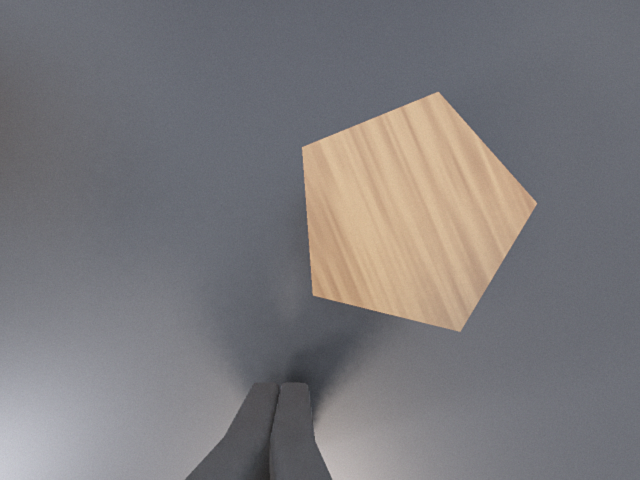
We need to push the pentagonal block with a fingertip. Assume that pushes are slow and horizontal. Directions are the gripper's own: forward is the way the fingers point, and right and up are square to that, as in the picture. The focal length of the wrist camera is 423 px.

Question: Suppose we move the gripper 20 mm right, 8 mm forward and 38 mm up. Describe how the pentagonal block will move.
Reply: It slides along with almost no turn.

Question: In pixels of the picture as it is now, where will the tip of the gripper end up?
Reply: [370, 253]

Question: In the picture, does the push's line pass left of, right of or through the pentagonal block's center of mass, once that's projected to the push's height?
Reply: Through it
